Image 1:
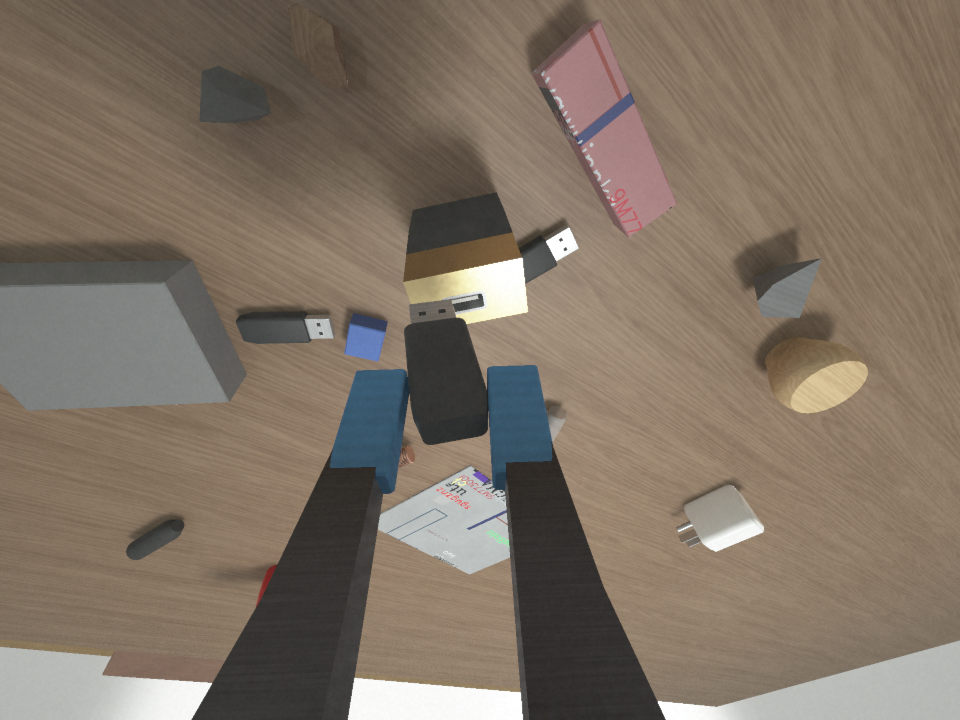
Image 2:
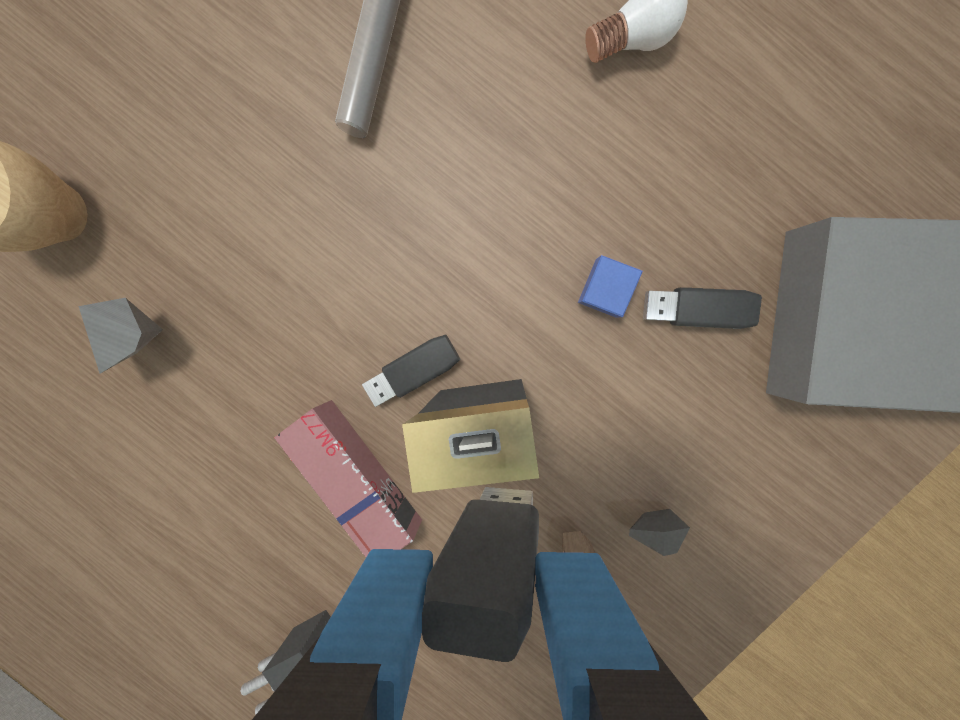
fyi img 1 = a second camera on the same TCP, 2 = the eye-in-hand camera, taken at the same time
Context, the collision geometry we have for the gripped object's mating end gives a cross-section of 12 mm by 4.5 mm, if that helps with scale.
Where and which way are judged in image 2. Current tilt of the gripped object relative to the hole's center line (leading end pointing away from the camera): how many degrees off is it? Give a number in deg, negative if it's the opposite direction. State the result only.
-2
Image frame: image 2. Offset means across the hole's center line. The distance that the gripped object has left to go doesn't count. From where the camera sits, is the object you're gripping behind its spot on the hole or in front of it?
Behind
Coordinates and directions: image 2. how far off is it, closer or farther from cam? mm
farther, 7.6 mm
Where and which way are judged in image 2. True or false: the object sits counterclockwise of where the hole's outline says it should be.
False.
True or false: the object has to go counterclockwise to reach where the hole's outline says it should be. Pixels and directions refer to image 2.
True.
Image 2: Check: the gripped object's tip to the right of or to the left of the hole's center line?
Right
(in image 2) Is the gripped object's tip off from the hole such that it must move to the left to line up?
Yes
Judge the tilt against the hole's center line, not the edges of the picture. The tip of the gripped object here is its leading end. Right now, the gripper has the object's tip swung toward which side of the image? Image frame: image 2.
Right
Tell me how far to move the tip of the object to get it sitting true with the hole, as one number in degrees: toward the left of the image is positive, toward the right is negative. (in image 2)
6°
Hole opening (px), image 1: (464, 303)
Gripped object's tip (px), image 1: (430, 308)
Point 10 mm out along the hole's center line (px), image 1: (466, 321)
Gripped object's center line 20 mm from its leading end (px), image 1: (439, 352)
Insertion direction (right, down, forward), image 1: [-0.09, -0.67, 0.74]
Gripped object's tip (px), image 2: (508, 497)
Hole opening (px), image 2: (474, 443)
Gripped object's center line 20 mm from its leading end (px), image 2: (496, 538)
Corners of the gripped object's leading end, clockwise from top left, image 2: (484, 486), (533, 490), (532, 508), (484, 504)
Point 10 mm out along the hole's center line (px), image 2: (471, 453)
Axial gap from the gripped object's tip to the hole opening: 15.2 mm
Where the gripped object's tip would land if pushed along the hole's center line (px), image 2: (508, 476)
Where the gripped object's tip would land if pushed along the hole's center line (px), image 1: (431, 280)
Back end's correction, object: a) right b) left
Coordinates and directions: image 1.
b
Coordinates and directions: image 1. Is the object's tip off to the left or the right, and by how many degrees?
The left, 6°
